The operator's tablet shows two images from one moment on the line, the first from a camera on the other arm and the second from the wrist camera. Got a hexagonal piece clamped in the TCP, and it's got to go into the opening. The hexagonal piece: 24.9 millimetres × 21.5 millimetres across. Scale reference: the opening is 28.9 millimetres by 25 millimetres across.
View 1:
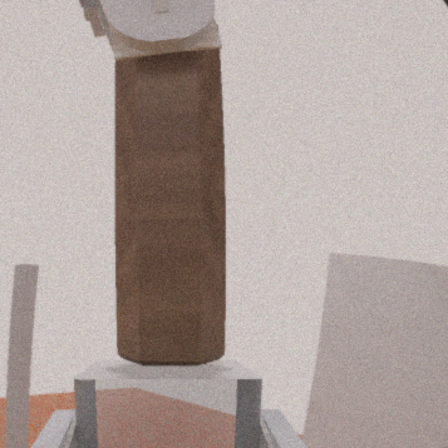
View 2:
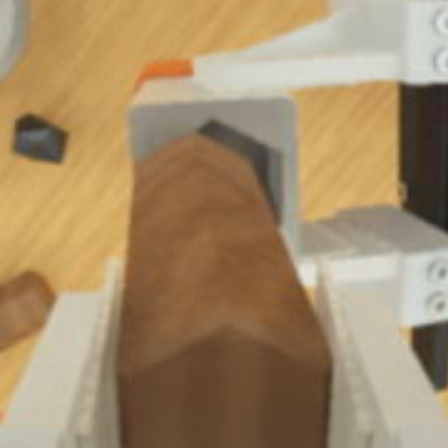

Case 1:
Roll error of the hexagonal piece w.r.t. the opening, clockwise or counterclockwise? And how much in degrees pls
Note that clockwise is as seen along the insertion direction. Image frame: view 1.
clockwise, 2.5°
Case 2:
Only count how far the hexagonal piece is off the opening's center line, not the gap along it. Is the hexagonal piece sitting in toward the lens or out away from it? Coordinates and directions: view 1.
out
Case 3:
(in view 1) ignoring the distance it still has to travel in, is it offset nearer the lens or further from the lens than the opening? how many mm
further from the lens, 4.8 mm
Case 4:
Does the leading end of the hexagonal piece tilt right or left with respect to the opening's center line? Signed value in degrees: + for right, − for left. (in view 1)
0.0
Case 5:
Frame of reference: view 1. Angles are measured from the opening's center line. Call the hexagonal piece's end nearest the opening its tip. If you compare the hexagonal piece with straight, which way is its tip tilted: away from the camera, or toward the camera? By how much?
Away from the camera, 2.8 degrees
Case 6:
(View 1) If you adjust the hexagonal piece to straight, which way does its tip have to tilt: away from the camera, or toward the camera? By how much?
Toward the camera, 2.8 degrees
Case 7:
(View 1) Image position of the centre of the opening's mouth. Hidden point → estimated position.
(167, 367)
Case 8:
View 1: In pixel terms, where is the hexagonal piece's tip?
(170, 359)
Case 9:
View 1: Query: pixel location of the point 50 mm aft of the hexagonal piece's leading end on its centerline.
(169, 147)
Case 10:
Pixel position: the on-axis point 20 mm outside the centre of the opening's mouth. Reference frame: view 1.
(166, 277)
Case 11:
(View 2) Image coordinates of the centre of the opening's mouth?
(216, 191)
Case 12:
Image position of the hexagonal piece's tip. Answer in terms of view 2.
(192, 190)
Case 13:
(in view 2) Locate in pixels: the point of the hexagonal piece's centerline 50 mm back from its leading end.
(206, 286)
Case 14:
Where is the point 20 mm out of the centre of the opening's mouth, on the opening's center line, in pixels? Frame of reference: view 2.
(218, 222)
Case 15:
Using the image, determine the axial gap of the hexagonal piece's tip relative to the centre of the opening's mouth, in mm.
1.5 mm
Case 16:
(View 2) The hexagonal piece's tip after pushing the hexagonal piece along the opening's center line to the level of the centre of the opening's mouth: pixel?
(192, 188)
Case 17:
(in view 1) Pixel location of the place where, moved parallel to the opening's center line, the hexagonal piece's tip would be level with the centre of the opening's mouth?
(170, 365)
